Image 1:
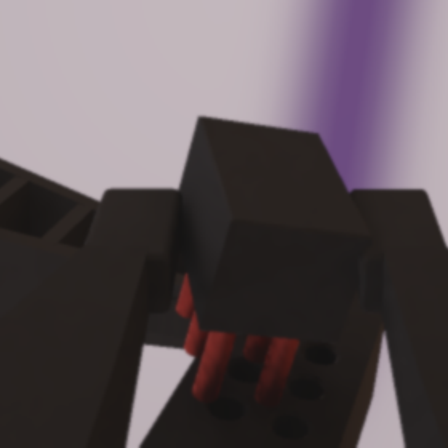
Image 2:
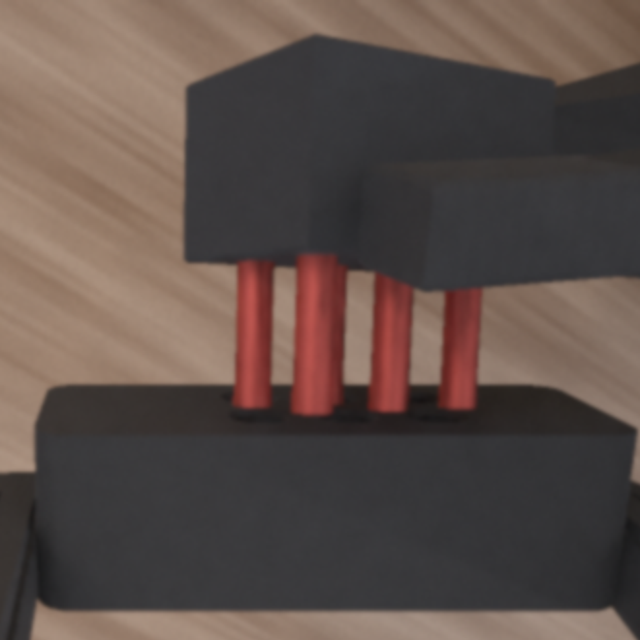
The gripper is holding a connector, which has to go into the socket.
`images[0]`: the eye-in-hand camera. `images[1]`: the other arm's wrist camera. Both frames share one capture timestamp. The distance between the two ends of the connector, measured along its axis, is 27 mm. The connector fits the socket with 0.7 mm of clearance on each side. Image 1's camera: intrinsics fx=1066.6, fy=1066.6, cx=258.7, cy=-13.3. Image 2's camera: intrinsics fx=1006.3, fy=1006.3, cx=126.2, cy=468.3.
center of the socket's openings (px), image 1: (276, 377)
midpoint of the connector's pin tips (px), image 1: (225, 352)
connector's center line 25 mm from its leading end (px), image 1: (275, 186)
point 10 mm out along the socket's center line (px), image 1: (285, 309)
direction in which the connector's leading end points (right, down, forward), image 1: [-0.26, 0.92, 0.30]
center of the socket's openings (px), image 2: (338, 406)
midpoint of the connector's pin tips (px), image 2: (355, 406)
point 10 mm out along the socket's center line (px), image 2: (345, 298)
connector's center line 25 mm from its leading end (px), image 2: (366, 106)
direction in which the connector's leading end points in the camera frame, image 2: [-0.01, 0.99, 0.13]
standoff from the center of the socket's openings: 2 mm
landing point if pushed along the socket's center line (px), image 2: (354, 424)
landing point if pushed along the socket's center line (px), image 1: (224, 362)

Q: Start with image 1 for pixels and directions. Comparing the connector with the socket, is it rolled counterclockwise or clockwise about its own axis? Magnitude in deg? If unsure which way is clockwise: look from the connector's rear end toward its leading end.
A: counterclockwise, 29°

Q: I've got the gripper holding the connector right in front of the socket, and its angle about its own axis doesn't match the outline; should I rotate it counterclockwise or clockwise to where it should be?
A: Rotate it 29° clockwise.

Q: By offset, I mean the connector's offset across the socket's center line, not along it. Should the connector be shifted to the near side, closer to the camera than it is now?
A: Yes

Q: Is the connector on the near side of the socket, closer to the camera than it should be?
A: No

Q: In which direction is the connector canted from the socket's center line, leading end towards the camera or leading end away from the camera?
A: away

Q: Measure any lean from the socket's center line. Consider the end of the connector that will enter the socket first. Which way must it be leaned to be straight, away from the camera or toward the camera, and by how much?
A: Toward the camera, 2°

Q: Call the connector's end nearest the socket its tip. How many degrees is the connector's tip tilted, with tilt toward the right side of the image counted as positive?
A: -8°

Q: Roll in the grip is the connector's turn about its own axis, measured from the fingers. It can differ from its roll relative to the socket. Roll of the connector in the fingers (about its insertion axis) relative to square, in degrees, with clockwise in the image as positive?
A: -12°

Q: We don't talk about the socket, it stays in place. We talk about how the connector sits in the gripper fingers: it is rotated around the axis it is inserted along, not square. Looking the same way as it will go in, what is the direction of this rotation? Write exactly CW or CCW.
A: CCW

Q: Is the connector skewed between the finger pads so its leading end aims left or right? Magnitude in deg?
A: left, 15°

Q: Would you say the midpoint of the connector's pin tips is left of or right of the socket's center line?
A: left

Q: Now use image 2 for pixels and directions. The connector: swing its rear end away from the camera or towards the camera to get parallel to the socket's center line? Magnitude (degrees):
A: towards, 9°
